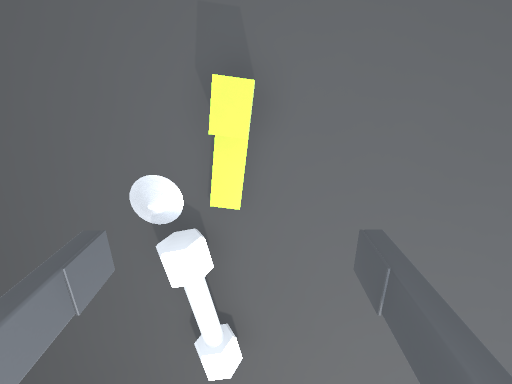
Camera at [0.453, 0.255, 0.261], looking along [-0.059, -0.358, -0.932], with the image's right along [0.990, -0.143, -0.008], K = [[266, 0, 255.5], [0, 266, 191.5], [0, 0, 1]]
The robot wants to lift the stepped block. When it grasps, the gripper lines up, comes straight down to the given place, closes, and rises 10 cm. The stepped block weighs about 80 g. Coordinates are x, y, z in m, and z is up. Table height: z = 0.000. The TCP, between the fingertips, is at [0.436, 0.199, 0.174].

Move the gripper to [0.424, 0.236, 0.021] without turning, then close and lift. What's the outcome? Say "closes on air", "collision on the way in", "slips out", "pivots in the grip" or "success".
success

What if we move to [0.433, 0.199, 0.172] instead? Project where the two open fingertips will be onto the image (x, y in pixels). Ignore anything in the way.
[106, 247] and [346, 247]

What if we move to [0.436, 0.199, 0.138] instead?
[147, 209] and [331, 209]

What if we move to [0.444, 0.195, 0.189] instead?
[116, 282] and [394, 281]

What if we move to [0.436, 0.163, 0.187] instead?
[124, 346] and [368, 347]
